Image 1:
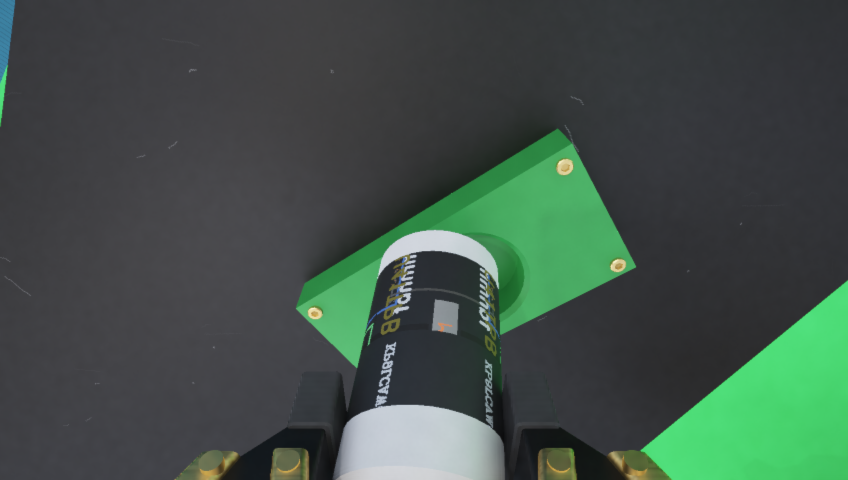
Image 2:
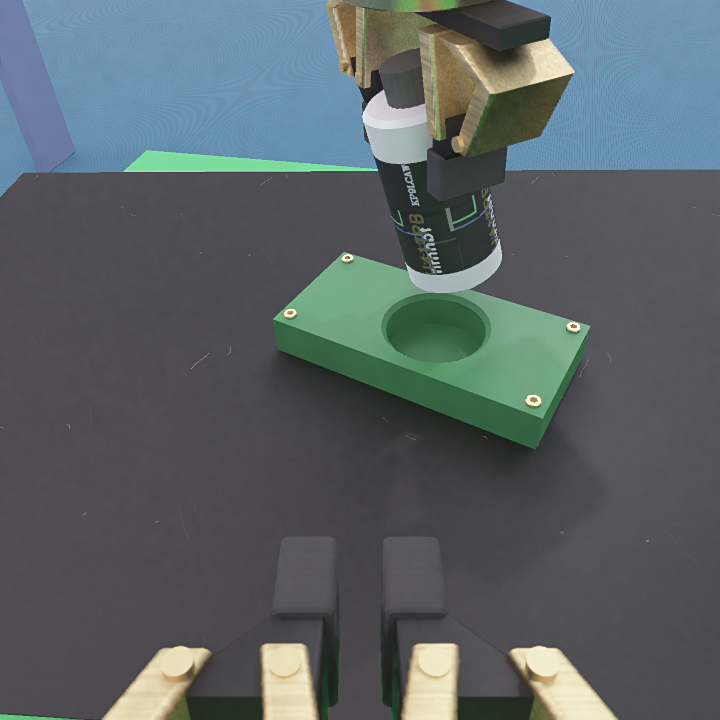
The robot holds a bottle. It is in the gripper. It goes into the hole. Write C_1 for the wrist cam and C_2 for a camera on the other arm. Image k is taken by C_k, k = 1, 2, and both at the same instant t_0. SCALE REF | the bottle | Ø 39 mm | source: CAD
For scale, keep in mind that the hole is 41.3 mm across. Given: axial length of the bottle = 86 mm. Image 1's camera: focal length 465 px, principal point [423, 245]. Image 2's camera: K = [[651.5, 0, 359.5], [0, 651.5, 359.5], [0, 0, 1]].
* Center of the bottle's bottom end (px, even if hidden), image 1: [438, 270]
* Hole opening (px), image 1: [471, 284]
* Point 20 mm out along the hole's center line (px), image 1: [477, 317]
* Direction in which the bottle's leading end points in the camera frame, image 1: [0.09, -0.68, 0.73]
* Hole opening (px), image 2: [435, 325]
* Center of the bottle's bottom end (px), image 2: [455, 266]
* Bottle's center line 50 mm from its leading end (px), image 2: [429, 158]
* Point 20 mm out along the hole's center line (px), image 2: [437, 286]
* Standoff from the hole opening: 16 mm
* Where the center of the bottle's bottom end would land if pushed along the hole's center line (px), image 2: [453, 296]
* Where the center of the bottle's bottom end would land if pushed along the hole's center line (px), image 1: [437, 247]
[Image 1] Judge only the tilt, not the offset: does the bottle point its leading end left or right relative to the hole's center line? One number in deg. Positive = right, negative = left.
+8
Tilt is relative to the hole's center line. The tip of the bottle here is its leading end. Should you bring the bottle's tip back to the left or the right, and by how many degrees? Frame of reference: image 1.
The left, 8°
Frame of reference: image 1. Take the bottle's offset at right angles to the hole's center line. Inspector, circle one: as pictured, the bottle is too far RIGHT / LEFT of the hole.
Left
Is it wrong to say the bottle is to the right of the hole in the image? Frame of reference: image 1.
Yes
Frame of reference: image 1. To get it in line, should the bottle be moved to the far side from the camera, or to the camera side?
To the far side from the camera, 19 mm.
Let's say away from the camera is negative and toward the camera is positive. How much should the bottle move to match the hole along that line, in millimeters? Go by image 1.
-19 mm
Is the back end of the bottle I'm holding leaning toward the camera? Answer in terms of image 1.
No.
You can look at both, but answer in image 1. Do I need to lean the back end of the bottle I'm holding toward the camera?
Yes.
